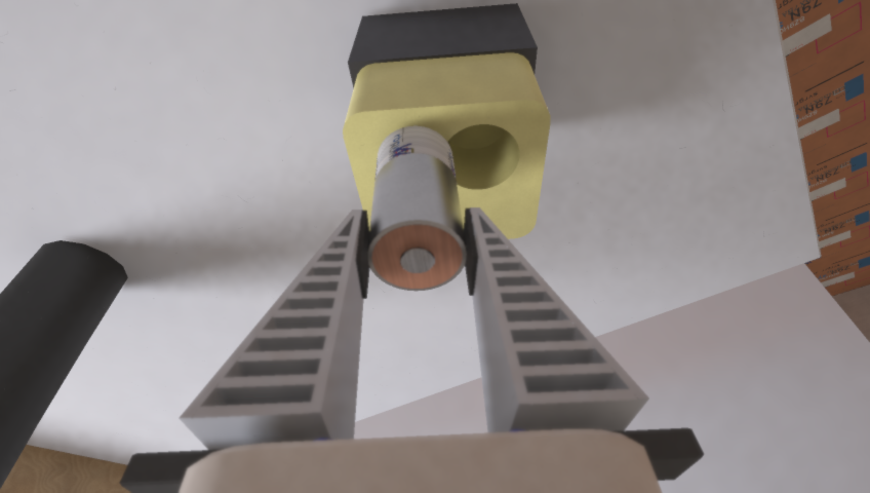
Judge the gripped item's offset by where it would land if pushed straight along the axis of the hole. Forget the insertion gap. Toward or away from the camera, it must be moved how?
Away from the camera
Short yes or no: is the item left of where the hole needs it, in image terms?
Yes
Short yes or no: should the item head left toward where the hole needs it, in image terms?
No
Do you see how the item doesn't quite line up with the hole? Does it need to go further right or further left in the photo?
It needs to go further right.
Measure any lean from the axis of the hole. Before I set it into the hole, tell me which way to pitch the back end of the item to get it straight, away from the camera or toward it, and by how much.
Away from the camera by 4°
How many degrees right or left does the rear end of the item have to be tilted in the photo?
2° left.
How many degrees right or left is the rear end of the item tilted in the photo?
2° right.
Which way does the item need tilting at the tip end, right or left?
Right
